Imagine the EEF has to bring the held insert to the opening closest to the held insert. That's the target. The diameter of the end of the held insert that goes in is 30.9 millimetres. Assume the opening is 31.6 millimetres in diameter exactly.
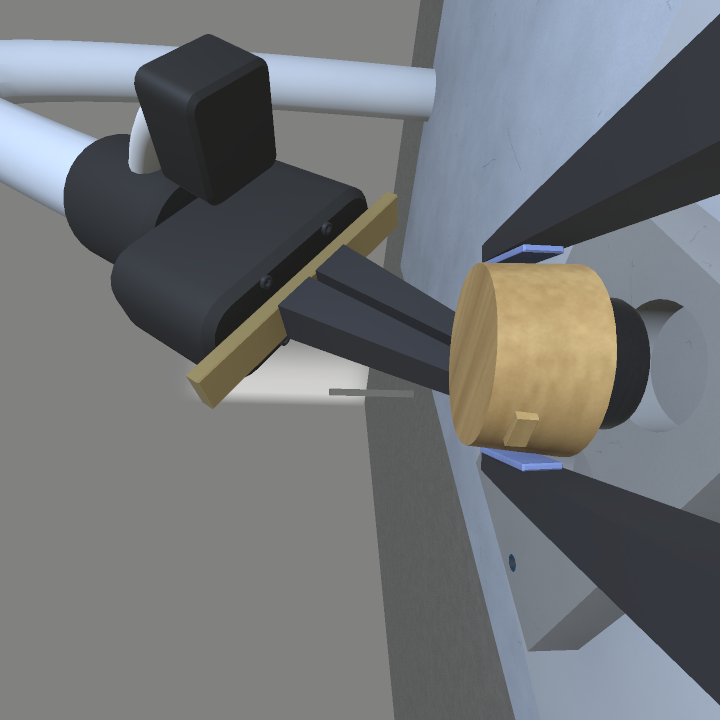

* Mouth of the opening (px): (653, 365)
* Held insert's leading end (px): (610, 363)
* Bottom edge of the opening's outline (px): (650, 431)
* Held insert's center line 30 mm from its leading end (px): (485, 355)
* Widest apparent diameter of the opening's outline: 133 px
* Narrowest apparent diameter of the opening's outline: 96 px
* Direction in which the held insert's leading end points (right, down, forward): [1.00, 0.07, 0.02]
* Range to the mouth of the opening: 13.4 cm
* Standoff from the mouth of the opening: 0.0109 m
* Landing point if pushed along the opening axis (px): (653, 365)

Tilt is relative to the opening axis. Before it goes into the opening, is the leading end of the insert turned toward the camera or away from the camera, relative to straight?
toward

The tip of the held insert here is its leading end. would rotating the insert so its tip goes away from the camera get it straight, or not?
yes

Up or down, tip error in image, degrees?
Down 1.9°

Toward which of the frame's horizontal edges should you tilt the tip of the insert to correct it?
Toward the top edge
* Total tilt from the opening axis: 5.1°
